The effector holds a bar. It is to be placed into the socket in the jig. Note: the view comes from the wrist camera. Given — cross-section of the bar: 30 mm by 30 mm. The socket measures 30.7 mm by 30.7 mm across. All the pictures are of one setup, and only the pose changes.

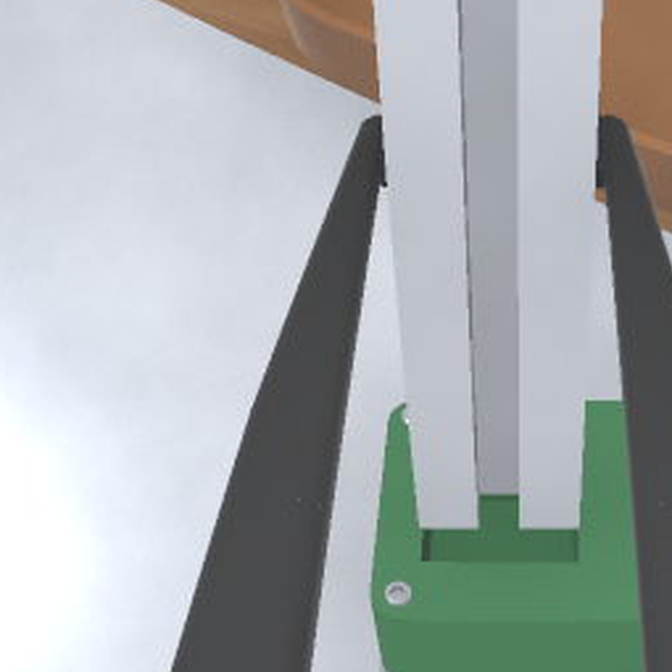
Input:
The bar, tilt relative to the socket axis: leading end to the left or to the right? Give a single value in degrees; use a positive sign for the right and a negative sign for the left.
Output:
0
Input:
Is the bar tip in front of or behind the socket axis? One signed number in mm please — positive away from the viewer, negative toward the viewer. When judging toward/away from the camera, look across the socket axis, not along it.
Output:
0
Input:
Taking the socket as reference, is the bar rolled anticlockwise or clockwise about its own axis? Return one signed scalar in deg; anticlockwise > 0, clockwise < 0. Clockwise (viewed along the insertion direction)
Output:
0

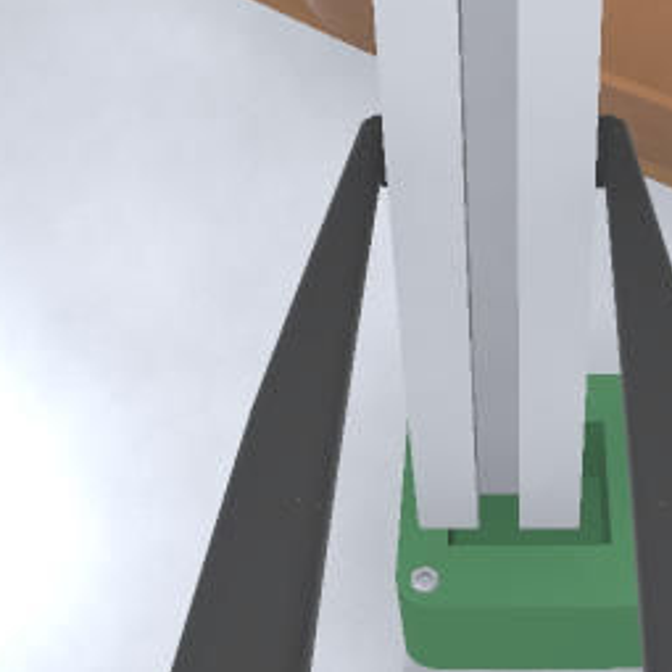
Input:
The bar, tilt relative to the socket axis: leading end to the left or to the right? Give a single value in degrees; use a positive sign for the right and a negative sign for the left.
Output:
0
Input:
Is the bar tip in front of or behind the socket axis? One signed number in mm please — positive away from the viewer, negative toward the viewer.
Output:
3
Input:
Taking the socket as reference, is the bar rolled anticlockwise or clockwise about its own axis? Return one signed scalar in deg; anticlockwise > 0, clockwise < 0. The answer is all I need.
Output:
0

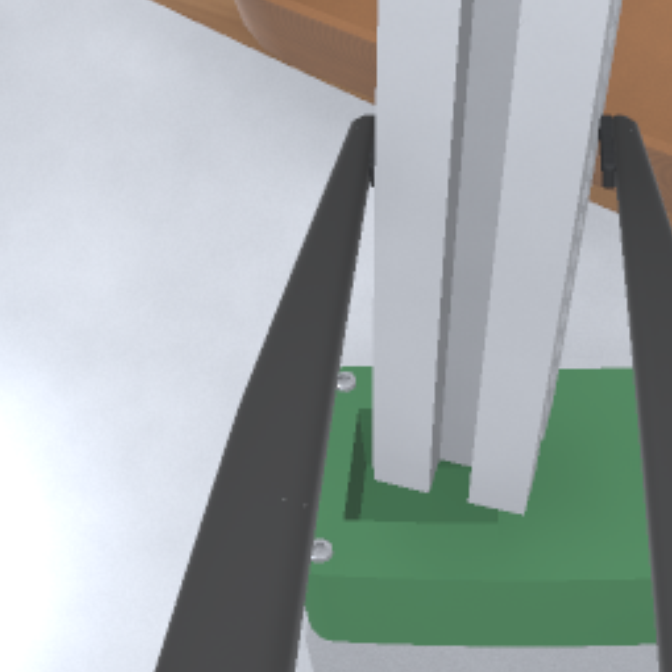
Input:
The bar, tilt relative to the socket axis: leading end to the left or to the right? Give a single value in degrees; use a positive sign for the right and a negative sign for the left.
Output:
-4
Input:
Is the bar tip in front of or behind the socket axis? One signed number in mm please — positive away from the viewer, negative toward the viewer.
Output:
-1
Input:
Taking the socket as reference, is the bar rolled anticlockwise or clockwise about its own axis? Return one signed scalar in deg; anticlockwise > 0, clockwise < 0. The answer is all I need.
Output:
-12

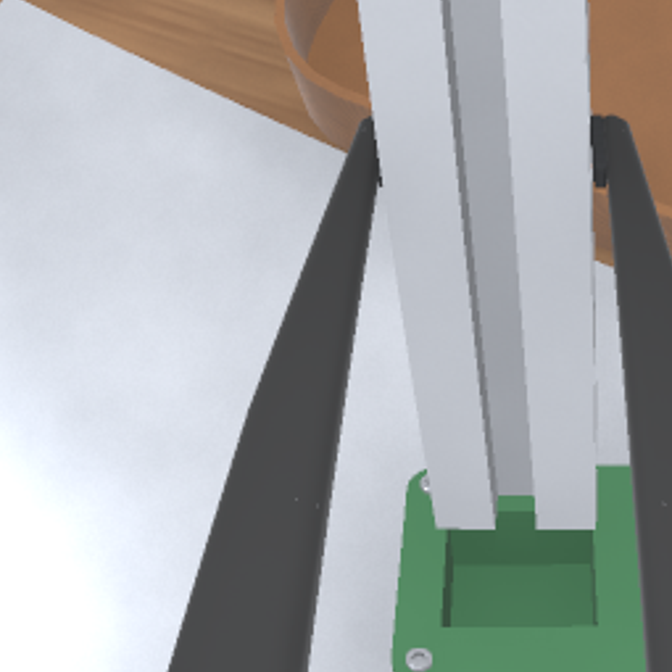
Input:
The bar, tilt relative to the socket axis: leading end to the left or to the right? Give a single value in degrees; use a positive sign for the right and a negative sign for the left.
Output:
2
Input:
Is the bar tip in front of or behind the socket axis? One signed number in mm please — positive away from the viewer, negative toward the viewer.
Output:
7
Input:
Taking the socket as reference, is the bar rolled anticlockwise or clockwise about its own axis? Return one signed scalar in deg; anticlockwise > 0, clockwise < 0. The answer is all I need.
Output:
-3
